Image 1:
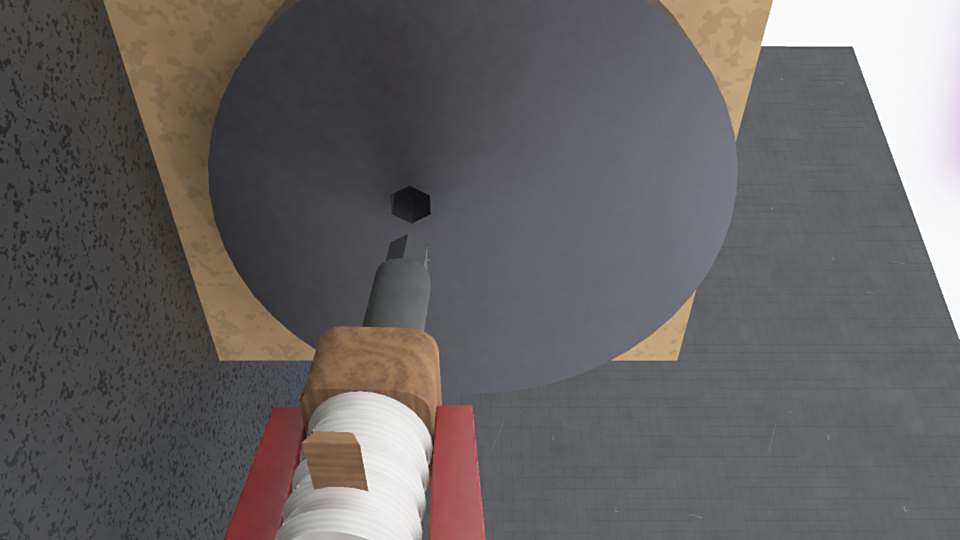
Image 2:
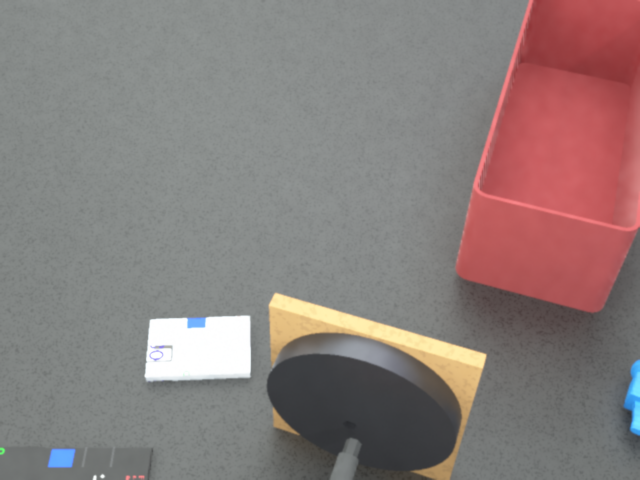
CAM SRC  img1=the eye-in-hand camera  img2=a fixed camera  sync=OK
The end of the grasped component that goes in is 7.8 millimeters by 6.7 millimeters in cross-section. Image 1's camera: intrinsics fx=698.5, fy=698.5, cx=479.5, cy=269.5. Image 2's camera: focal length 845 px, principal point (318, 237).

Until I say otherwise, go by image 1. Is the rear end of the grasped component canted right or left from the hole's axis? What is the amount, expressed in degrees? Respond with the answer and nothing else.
3° left
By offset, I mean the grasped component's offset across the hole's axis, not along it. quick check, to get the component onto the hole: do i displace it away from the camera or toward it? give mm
toward the camera, 4.4 mm
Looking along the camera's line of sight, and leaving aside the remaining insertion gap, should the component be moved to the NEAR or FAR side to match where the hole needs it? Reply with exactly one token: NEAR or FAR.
NEAR
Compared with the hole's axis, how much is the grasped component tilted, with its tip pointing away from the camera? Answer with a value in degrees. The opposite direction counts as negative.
-1
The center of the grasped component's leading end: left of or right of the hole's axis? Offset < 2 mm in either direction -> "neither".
neither
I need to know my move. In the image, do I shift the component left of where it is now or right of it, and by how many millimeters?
Left of it, 0.8 mm
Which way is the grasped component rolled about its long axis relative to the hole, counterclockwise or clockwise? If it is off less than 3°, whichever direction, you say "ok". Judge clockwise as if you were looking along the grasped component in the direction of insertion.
ok
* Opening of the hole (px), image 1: (410, 205)
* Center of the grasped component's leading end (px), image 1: (409, 250)
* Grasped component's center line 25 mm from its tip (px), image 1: (389, 349)
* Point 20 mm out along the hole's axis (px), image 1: (402, 273)
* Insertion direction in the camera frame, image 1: [-0.01, -0.63, 0.78]
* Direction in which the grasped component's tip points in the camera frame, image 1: [0.05, -0.63, 0.78]
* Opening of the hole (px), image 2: (350, 425)
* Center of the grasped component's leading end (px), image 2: (354, 441)
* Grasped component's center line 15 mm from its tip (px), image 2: (344, 468)
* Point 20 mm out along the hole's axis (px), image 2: (337, 460)
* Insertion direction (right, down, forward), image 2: [0.33, -0.70, 0.64]
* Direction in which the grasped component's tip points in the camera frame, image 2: [0.33, -0.73, 0.59]
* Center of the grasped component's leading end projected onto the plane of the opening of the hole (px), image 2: (358, 428)
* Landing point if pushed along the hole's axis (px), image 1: (412, 224)
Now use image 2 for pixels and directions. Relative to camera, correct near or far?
Far
